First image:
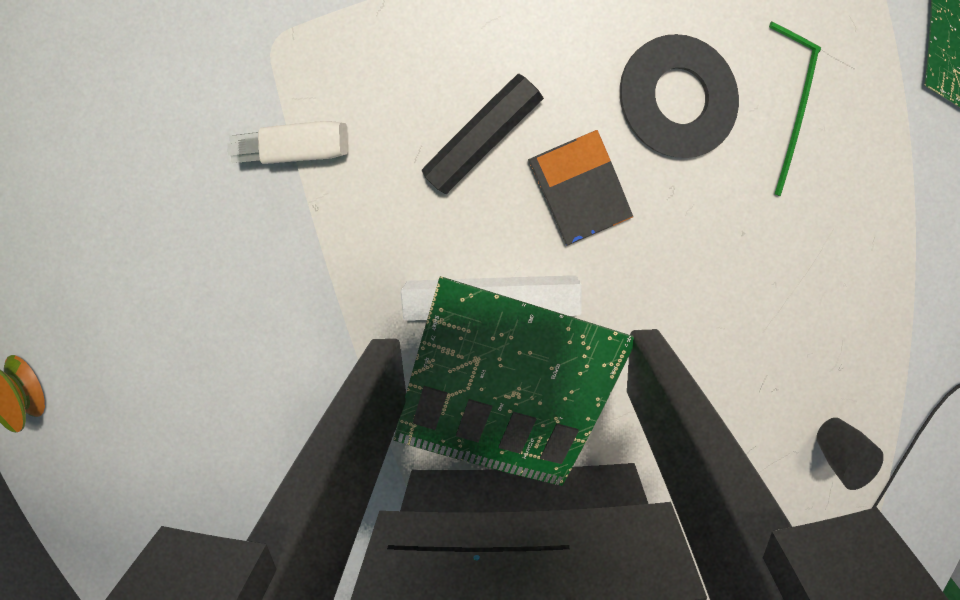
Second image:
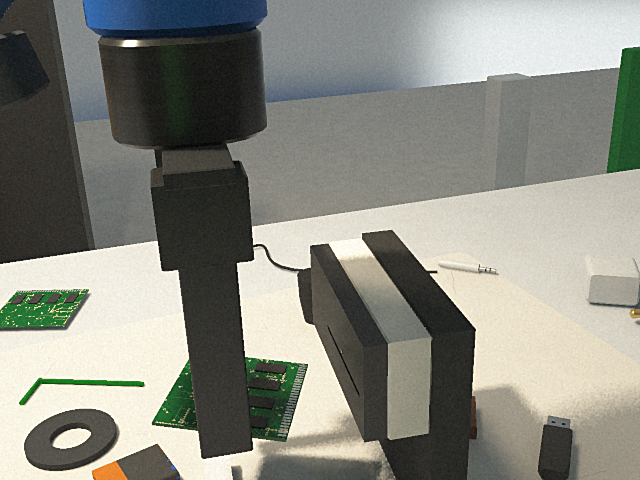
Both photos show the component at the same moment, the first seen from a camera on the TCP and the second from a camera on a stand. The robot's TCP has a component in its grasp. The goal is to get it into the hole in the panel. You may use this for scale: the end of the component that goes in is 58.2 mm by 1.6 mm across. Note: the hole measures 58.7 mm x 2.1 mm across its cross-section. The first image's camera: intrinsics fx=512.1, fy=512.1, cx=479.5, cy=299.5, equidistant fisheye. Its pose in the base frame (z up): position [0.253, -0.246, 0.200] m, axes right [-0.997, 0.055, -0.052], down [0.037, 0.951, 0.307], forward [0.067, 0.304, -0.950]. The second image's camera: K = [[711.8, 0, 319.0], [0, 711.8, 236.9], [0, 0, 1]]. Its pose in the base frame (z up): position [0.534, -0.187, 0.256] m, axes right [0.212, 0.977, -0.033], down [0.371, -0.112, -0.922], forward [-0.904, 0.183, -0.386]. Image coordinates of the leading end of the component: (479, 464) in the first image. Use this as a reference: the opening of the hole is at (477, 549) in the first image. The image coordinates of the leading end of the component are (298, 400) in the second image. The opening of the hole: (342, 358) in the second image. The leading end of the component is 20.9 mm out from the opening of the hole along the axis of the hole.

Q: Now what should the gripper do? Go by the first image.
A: Tilt the component's back end 20 degrees left and 7 degrees farther from the camera, pivoting on its leading end. Shift the component 2.8 mm left and 18.9 mm closer to the camera. Then slide it straight in.

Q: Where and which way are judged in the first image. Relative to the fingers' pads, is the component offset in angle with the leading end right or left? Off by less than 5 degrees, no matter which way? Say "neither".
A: Left
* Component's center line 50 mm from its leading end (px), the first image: (531, 334)
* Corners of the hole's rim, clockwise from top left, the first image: (389, 544), (568, 544), (568, 549), (388, 549)
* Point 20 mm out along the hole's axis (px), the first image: (473, 503)
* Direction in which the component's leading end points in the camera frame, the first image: [-0.29, 0.88, 0.38]
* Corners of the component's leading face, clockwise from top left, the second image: (307, 365), (307, 367), (286, 440), (286, 437)
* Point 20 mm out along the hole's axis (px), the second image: (298, 364)
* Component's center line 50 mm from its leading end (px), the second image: (191, 387)
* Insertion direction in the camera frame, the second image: [0.98, -0.11, 0.18]
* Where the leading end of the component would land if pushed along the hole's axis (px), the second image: (342, 393)
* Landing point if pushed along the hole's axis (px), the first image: (482, 511)

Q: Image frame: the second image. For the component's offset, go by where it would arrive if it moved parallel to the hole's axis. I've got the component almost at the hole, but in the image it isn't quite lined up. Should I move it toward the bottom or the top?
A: top

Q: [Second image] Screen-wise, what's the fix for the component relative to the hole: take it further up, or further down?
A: Take it further up on the screen.
